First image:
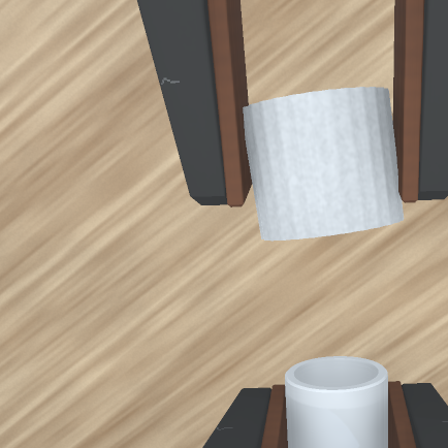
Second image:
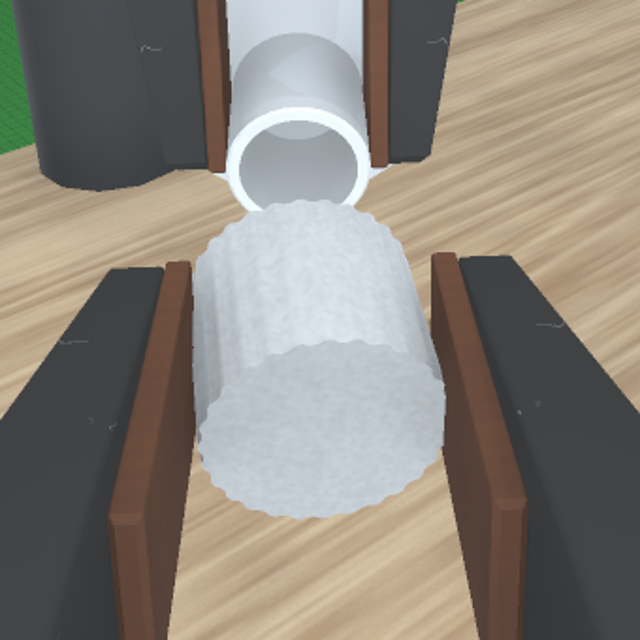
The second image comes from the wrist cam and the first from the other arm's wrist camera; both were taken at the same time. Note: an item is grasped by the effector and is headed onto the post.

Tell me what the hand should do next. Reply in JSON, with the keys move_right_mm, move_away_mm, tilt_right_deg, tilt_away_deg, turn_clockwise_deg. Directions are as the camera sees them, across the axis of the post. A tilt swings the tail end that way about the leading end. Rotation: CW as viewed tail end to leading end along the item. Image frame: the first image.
{"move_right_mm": 0.0, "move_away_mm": 2.2, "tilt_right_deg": 6, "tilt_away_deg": -2, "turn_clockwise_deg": 0}
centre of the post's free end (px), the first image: (336, 371)
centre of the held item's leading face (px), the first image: (332, 228)
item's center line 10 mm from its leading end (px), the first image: (323, 163)
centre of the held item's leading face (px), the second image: (299, 288)
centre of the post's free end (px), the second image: (298, 170)
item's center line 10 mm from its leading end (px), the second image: (312, 359)
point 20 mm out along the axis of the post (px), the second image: (300, 277)
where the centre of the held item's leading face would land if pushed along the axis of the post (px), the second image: (297, 155)
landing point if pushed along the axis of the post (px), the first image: (336, 376)
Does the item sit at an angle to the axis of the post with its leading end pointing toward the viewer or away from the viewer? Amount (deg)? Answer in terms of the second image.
2 deg toward
